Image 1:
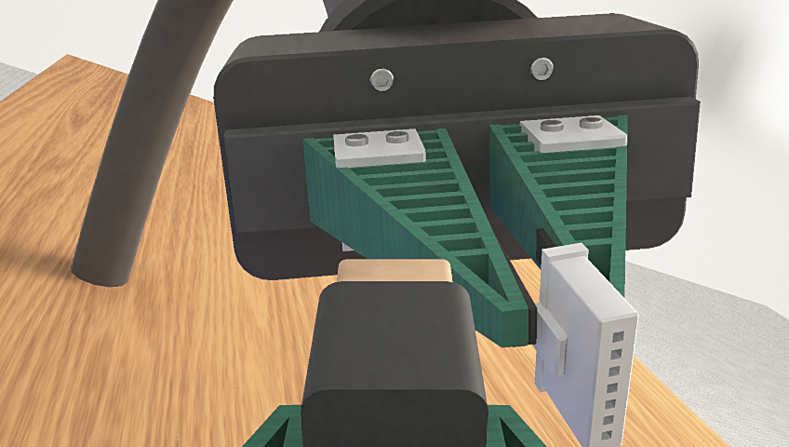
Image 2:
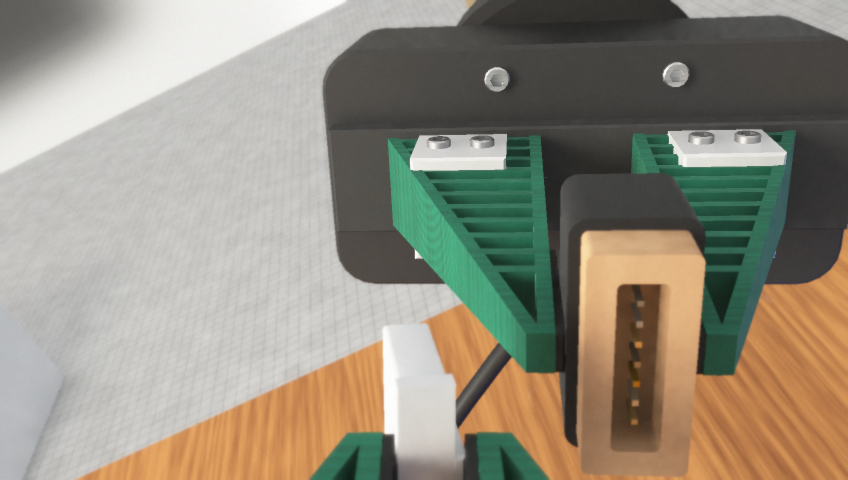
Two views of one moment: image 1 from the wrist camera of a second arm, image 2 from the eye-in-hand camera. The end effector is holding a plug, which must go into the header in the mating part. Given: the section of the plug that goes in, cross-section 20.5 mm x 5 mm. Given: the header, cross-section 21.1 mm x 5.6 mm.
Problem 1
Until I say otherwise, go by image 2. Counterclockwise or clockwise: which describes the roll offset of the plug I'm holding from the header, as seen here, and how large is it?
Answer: Clockwise, 3°.
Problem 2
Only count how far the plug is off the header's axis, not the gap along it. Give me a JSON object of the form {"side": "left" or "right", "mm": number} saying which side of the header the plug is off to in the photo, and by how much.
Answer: {"side": "left", "mm": 25.9}
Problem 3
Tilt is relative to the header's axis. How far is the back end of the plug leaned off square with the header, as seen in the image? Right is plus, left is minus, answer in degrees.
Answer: 14°
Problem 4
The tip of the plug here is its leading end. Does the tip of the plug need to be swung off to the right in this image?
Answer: Yes.
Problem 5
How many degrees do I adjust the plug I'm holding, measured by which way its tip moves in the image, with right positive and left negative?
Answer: 14°
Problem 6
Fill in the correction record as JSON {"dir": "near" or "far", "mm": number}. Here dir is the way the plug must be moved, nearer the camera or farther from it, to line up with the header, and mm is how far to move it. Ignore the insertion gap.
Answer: {"dir": "near", "mm": 4.0}
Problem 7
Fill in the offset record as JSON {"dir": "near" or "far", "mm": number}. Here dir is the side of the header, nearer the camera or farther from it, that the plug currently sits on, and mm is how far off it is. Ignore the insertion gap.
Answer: {"dir": "far", "mm": 4.0}
